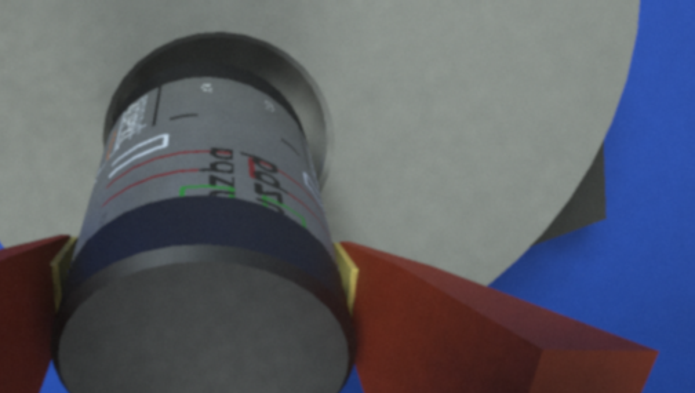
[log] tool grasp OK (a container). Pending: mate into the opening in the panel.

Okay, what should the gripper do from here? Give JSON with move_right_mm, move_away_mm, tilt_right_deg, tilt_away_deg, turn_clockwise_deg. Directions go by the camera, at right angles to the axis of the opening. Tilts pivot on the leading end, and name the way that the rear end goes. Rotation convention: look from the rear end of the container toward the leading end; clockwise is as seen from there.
{"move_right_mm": 3.6, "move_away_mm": 1.3, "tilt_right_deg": 0, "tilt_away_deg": 0, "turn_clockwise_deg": 0}
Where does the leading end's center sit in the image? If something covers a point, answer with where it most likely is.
(208, 163)
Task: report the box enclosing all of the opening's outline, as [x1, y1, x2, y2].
[109, 40, 328, 243]
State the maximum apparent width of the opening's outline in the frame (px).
219 px
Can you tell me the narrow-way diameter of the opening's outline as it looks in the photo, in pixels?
203 px
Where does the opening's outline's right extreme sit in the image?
(327, 158)
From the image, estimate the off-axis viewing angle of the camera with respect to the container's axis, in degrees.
28.6 degrees
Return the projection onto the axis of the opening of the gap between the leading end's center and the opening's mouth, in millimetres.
7 mm
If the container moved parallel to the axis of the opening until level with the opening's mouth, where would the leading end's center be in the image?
(208, 152)
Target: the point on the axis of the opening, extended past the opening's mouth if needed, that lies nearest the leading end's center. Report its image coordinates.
(219, 167)
